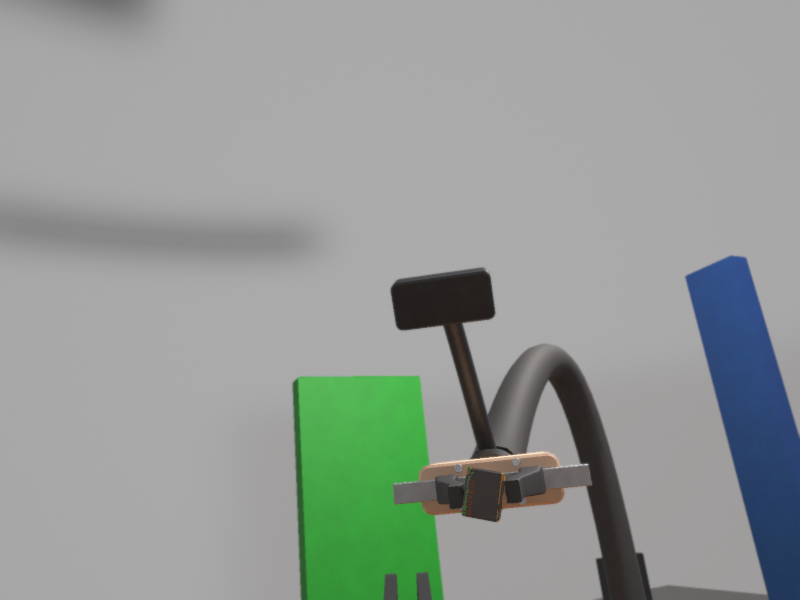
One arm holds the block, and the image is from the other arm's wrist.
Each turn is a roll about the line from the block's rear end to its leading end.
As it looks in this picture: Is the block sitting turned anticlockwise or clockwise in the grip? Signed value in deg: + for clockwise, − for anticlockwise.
15
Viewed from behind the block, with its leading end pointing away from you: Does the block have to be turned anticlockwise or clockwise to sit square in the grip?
Clockwise
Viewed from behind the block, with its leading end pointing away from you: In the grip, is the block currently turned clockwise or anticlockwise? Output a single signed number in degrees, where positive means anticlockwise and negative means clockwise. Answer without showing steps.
15
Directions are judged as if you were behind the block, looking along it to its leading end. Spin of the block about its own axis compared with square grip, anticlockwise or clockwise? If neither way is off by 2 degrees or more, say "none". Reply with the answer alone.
Anticlockwise
